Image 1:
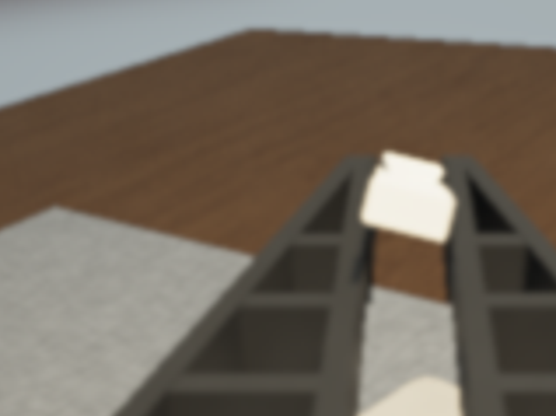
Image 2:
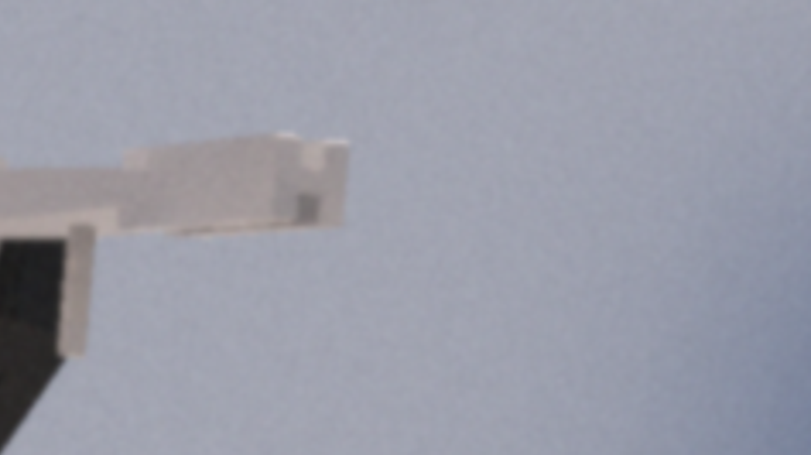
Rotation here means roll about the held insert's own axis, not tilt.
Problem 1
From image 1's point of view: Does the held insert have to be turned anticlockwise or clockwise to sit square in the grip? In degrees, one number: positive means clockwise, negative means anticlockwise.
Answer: -14
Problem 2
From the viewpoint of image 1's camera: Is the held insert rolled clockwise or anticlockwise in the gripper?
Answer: Clockwise
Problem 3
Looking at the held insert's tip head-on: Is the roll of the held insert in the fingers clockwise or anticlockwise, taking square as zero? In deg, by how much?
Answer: 14 deg anticlockwise
